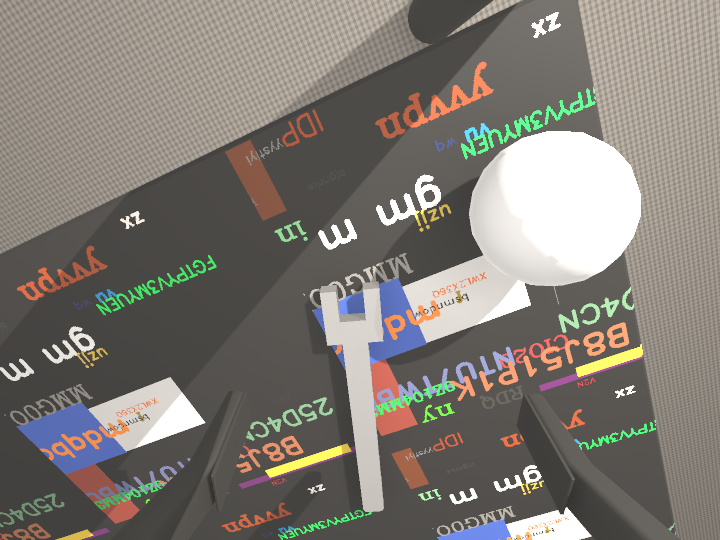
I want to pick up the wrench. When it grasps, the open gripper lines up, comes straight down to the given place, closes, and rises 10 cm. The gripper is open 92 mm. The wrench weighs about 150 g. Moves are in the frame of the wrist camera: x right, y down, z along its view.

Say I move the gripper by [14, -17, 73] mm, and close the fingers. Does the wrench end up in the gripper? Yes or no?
Yes

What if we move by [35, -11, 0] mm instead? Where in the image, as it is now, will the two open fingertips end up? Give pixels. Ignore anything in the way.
[353, 375] and [623, 377]

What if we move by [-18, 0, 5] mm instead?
[203, 402] and [464, 405]

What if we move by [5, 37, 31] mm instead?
[283, 469] and [502, 471]

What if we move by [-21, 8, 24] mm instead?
[212, 405] and [442, 408]
